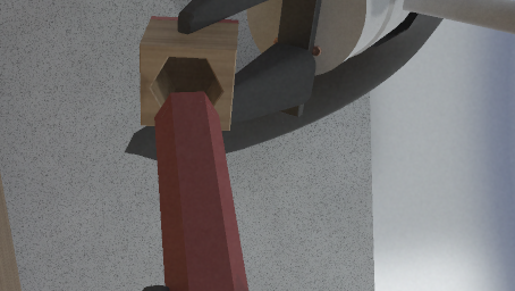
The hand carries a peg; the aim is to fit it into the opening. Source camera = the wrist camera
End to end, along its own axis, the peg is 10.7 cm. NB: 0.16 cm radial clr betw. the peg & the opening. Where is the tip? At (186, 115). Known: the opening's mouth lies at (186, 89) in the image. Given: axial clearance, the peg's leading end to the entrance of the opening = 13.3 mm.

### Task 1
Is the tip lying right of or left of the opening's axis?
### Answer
Right
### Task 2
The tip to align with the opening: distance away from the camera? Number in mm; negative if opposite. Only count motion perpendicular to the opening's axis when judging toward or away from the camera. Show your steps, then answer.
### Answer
Tip at (186, 115), opening at (186, 89)
Gap along the axis ≈ 13.3 mm
Pushed straight in, it lands at (189, 99)
Its miss has a component of 9.2 px away from the camera
Scale that way ≈ 2.62 px/mm
Offset = 9.2 / 2.62 = 3.5 mm
So: -3.5
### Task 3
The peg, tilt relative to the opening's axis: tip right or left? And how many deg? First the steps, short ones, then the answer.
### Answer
Tip at (186, 115)
50 mm back along its center line: (198, 219)
If it were straight, that would be at (171, 190)
The difference has a component of 33.1 px right
At about 3.39 px/mm, that's 33.1 / 3.39 = 9.8 mm
Its back end leans asin(9.8 / 50) = 11° that way, so its tip points left
So: 11° left
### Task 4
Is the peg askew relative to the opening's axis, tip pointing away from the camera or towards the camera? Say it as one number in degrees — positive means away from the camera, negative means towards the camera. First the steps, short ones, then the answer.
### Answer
Tip at (186, 115)
50 mm back along its center line: (198, 219)
If it were straight, that would be at (171, 190)
The difference has a component of 26.2 px away from the camera
At about 2.86 px/mm, that's 26.2 / 2.86 = 9.2 mm
Its back end leans asin(9.2 / 50) = 11° that way, so its tip points towards the camera
So: -11
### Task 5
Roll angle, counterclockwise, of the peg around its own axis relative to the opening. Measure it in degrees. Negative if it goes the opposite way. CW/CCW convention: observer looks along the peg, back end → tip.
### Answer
0
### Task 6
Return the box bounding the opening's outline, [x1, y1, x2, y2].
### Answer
[152, 57, 220, 120]
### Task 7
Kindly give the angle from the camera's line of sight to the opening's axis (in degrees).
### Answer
23
